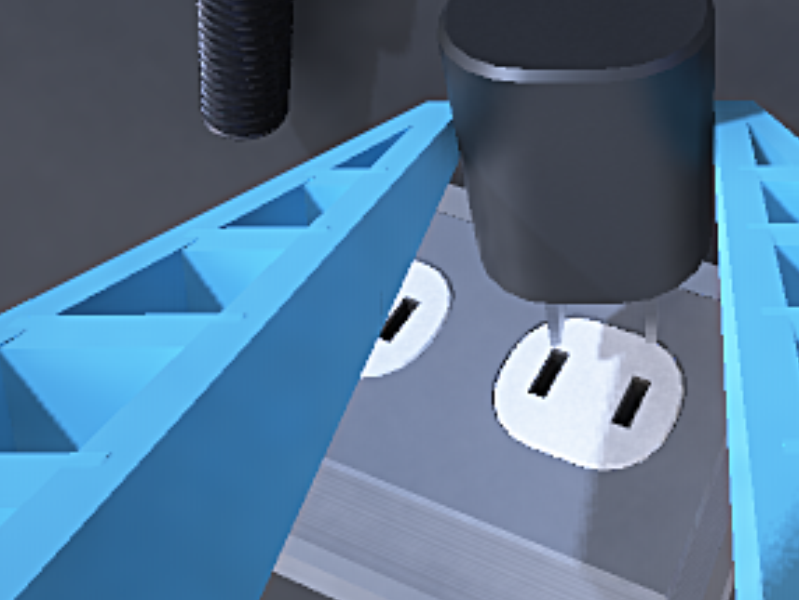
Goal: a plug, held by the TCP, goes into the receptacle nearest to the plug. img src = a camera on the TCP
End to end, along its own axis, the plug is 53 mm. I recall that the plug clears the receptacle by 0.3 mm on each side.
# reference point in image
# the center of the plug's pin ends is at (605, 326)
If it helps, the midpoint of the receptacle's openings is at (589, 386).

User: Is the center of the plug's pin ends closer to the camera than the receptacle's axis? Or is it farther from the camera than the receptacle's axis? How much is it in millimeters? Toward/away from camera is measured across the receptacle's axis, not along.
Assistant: 2.4 mm farther
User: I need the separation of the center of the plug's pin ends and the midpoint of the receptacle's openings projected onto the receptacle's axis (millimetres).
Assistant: 9.8
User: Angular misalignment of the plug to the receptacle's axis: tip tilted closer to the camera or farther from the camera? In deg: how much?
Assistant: 0°
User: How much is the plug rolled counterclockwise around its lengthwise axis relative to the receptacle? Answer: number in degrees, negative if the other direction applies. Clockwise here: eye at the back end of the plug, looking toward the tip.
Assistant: 21
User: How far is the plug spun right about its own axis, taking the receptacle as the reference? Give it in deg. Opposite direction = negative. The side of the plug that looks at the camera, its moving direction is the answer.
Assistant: 21
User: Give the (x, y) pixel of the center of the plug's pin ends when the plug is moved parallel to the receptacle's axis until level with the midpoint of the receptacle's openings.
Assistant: (608, 369)
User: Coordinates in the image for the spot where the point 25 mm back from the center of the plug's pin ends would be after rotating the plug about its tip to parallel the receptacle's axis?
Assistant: (597, 197)
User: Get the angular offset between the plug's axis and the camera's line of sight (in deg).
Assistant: 37
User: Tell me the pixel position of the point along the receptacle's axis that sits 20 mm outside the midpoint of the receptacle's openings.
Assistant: (582, 294)
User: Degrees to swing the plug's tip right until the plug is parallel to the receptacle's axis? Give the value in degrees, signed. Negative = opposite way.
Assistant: -1
